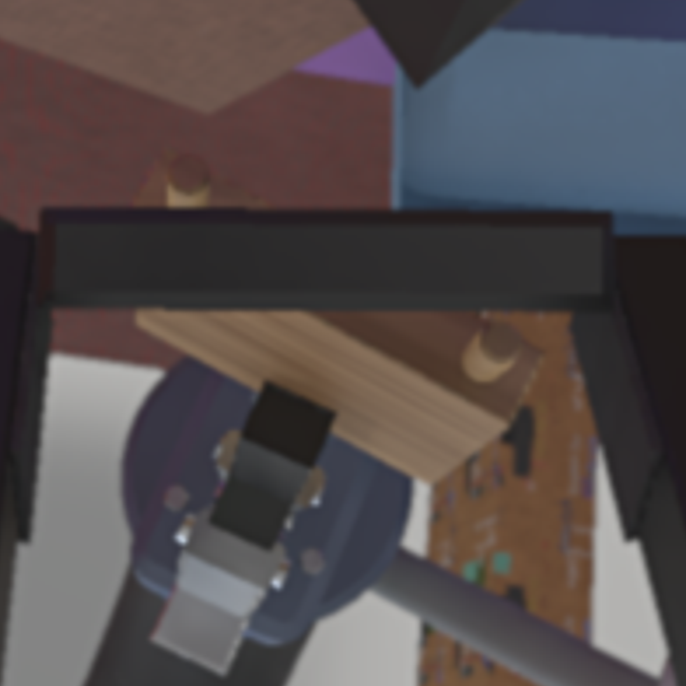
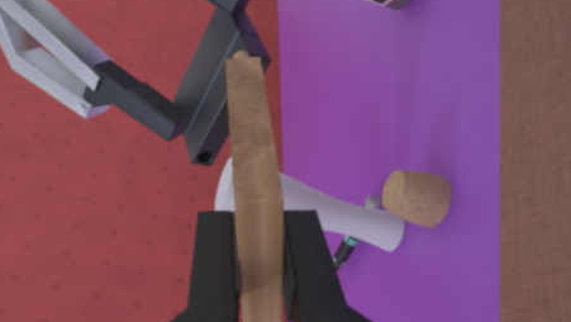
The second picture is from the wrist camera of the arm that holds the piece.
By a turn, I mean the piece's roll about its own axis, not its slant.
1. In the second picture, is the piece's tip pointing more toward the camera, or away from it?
away
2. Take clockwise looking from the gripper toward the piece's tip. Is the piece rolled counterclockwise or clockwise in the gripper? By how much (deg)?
counterclockwise, 4 degrees
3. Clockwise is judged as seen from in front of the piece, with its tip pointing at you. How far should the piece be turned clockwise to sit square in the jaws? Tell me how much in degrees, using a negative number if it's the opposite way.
-4
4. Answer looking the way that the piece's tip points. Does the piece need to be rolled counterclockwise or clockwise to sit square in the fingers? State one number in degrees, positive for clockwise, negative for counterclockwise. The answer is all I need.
+4
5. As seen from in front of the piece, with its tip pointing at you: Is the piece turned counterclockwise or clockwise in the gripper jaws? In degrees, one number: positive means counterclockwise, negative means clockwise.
-4
